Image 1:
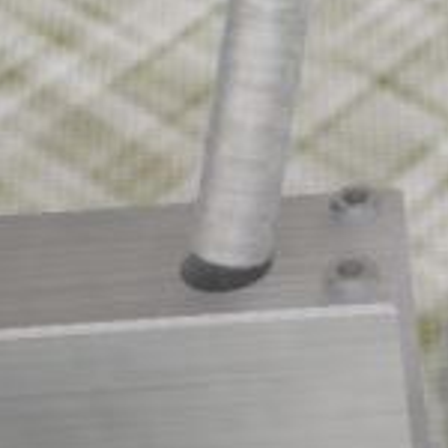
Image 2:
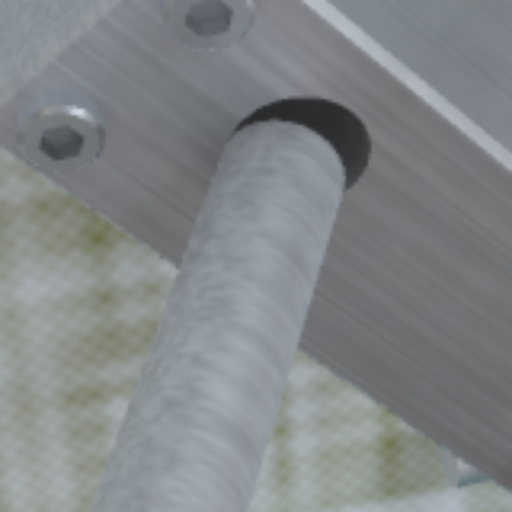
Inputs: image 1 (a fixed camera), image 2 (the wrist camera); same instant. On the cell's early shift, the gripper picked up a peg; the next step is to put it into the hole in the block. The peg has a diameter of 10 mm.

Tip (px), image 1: [230, 248]
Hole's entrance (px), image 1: [226, 265]
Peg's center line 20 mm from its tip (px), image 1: [254, 100]
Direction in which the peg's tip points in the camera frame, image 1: [-0.19, 0.94, 0.30]
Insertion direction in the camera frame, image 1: [0.06, 0.89, 0.45]
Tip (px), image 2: [282, 173]
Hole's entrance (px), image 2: [297, 154]
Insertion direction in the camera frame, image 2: [-0.03, -0.76, 0.65]
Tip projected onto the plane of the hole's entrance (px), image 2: [280, 159]
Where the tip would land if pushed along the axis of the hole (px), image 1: [232, 259]
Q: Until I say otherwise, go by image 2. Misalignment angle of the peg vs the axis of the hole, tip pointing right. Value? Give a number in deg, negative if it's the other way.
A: 15
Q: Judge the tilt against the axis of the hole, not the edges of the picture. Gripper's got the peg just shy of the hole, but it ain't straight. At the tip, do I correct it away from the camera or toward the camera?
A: Toward
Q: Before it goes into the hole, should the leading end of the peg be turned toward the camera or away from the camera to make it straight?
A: toward
